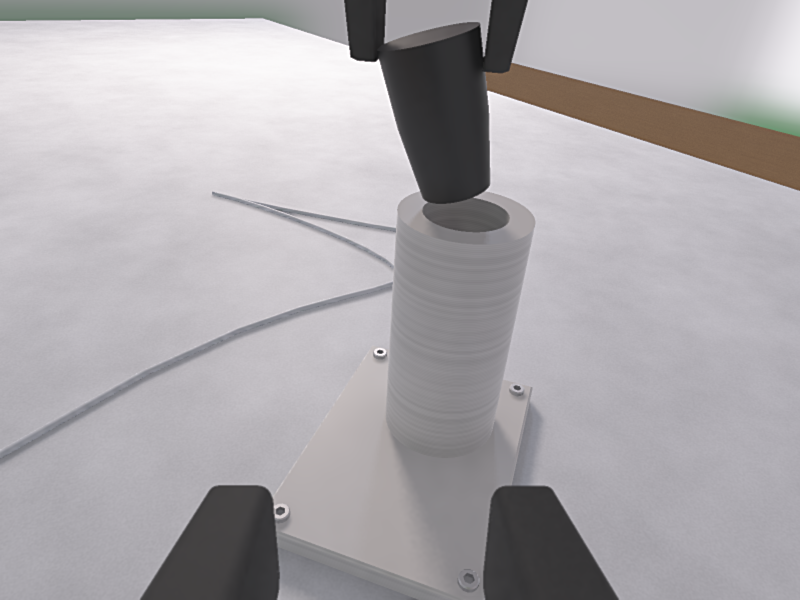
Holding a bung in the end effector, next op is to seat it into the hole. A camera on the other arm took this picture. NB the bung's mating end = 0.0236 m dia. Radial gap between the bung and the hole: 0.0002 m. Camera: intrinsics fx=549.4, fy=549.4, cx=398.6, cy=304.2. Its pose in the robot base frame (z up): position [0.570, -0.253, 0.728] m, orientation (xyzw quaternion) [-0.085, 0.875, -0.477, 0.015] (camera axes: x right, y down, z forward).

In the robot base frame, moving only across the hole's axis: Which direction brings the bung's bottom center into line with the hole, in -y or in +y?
+y

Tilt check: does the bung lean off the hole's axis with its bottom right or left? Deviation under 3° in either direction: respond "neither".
Right

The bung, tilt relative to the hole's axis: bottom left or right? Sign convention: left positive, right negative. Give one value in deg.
-16

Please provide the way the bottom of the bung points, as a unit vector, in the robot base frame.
[-0.28, -0.03, -0.96]

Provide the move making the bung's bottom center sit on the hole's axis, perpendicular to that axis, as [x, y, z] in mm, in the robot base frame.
[-3.6, 2.8, 0.0]

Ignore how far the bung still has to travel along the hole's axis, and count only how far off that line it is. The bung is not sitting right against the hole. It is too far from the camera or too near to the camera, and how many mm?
Too far from the camera, by 2.9 mm.

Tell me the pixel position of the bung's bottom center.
x=455, y=188

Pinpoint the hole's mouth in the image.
x=465, y=213

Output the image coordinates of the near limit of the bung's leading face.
x=453, y=202

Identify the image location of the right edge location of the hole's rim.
x=509, y=217

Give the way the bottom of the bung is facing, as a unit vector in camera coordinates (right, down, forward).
[0.23, 0.82, 0.52]

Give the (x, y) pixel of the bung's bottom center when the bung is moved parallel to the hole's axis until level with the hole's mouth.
x=453, y=207
